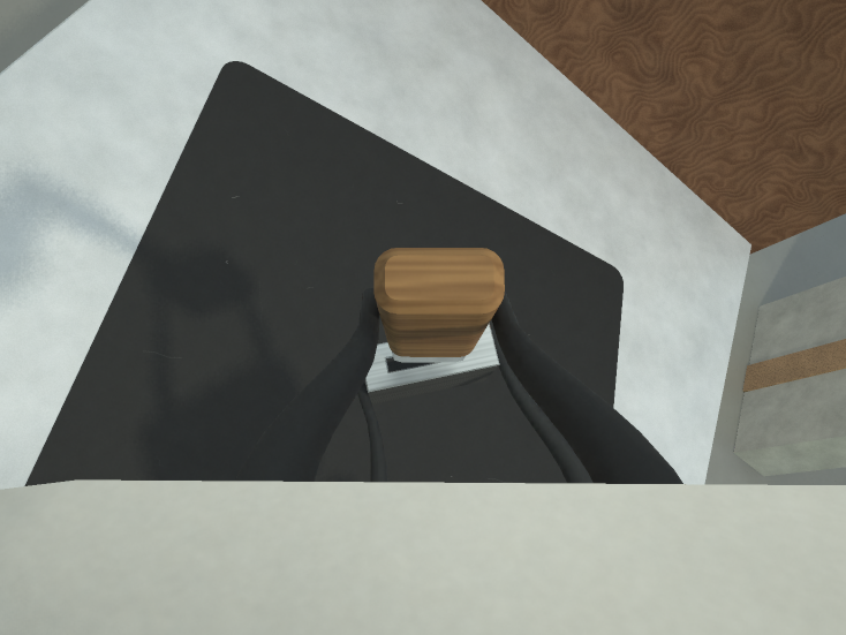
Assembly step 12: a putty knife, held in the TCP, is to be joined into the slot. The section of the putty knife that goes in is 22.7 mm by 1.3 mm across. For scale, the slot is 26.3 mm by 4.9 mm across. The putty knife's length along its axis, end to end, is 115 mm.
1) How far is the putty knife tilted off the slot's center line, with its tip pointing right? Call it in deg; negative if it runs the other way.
2

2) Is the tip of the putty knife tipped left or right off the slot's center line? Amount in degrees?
right, 2 degrees

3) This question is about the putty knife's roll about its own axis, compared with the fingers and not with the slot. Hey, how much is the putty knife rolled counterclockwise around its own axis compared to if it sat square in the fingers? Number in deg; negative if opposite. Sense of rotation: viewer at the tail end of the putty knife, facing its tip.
0

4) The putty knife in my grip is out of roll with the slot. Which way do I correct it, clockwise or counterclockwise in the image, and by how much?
Counterclockwise, by 12°.

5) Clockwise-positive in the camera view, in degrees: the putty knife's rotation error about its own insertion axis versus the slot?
12°

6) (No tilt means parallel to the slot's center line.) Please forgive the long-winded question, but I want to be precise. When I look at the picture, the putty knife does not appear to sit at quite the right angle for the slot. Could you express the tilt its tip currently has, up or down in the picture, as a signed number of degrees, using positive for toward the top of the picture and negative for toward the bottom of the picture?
+2°

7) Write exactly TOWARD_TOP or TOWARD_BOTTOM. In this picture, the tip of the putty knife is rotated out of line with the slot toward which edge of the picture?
TOWARD_TOP

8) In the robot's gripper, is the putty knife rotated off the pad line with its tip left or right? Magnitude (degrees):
right, 2 degrees

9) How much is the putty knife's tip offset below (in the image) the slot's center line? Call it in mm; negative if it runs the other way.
2.2

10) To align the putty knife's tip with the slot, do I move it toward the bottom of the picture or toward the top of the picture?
up
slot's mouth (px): (424, 357)
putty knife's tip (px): (428, 361)
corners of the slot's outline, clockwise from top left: (386, 358), (459, 343), (462, 356), (388, 371)
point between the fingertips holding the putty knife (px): (434, 298)
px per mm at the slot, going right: 2.9
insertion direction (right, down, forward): [-0.01, 0.22, 0.98]
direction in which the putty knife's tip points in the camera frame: [0.02, 0.17, 0.98]

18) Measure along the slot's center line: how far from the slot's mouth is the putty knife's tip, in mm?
Hard to tell when looking along the axis: about 2 to 26 mm. A side view would help.
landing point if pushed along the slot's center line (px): (427, 363)
